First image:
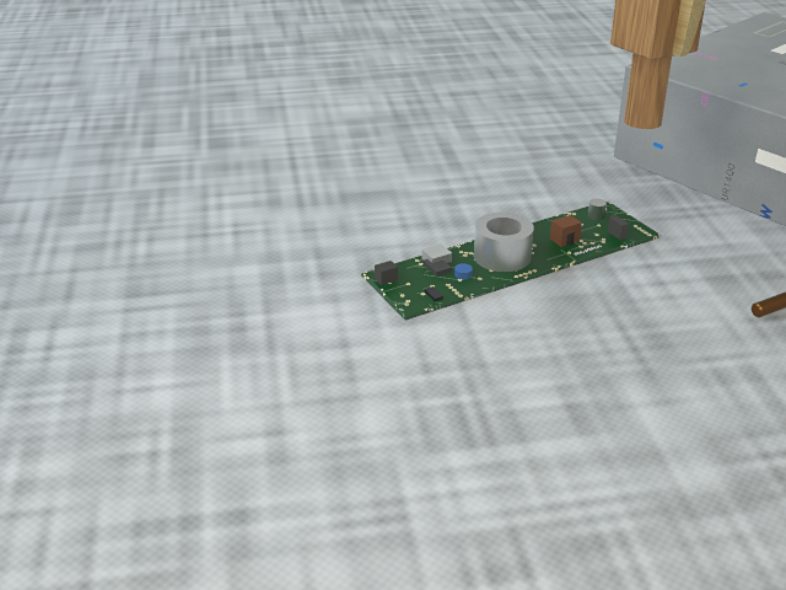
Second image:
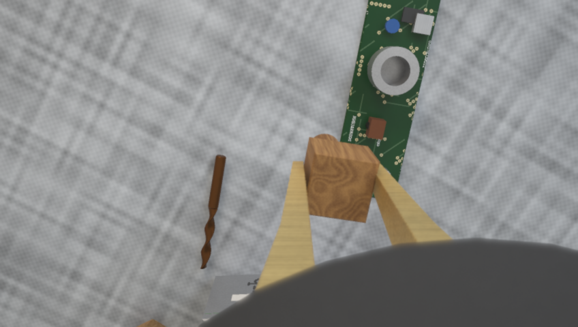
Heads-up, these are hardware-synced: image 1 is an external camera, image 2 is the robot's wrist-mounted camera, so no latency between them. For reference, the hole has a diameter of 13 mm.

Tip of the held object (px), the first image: (642, 122)
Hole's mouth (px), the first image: (504, 226)
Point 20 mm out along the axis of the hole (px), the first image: (507, 175)
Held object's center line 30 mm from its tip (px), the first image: (655, 29)
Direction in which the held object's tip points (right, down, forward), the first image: [-0.01, 0.87, 0.49]
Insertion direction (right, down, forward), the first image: [0.00, 0.83, 0.55]
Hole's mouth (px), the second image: (395, 71)
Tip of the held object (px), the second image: (323, 149)
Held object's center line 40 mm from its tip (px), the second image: (339, 186)
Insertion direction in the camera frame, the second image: [0.00, -0.23, 0.97]
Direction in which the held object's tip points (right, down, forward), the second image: [-0.05, -0.29, 0.96]
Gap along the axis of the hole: 44.1 mm
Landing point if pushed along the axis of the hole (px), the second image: (317, 129)
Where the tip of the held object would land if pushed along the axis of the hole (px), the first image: (625, 240)
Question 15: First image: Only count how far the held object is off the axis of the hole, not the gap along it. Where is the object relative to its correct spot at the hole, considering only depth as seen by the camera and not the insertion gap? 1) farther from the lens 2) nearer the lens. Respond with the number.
2
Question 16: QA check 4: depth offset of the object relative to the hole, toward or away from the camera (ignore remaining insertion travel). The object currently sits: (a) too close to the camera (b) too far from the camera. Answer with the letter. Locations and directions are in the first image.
a
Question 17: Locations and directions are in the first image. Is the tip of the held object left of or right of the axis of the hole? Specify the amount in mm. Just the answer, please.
Right, 42.4 mm
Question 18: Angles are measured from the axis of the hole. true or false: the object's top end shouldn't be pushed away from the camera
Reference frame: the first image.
true
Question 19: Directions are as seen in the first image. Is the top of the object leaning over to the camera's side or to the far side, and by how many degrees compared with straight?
To the far side, 4 degrees.
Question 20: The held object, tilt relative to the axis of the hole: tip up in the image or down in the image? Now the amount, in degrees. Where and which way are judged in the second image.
Up, 3°
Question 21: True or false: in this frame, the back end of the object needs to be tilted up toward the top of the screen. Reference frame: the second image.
True
